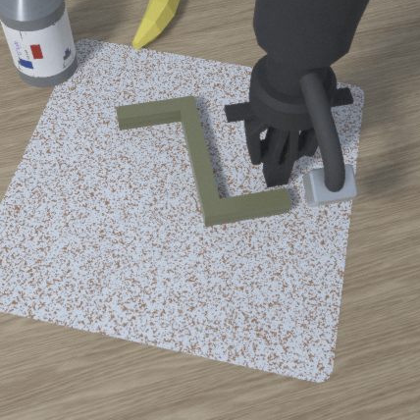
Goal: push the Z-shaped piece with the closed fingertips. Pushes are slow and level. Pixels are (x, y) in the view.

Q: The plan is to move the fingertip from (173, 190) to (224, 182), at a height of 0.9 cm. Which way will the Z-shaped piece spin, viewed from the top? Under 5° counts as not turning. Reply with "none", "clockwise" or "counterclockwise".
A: counterclockwise

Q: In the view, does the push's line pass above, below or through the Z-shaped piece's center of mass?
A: Below it

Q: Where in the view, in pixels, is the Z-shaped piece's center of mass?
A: (199, 157)
